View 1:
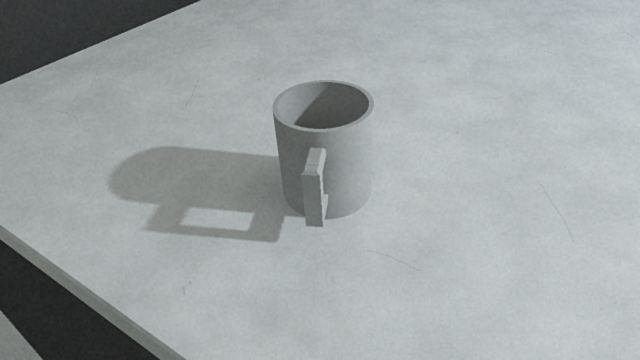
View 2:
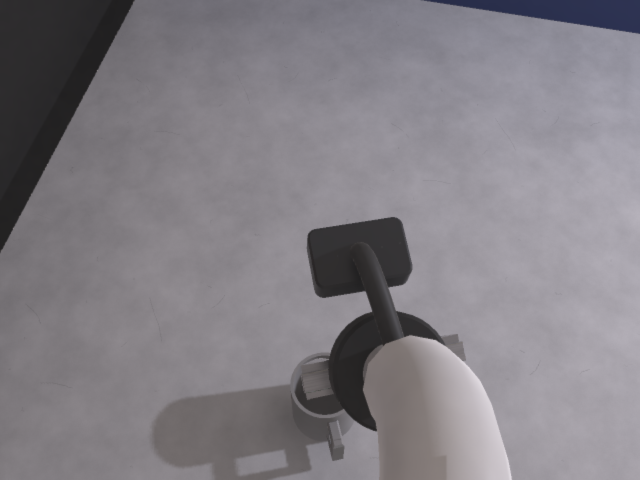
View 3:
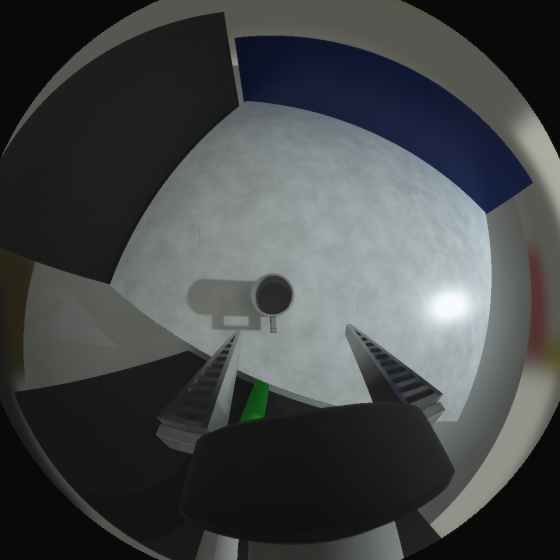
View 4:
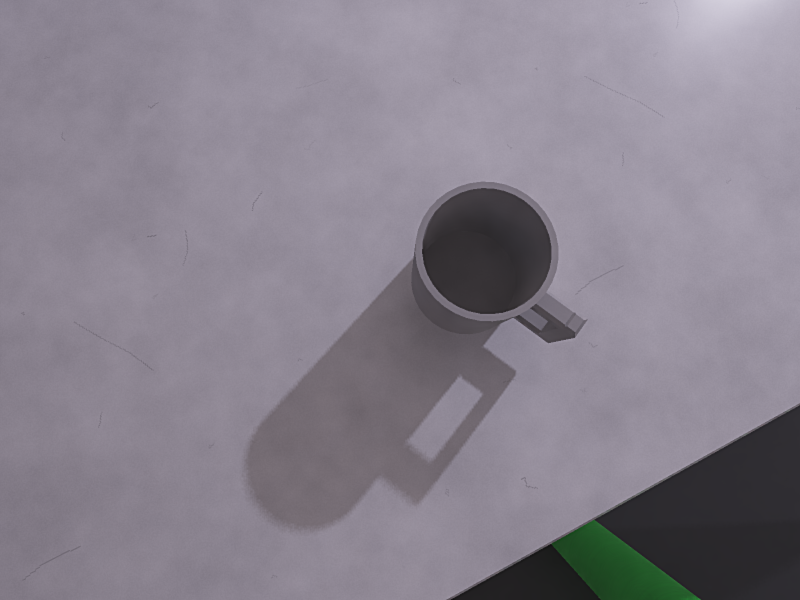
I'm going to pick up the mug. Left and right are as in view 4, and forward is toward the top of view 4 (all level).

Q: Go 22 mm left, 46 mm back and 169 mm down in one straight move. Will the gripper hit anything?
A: No.
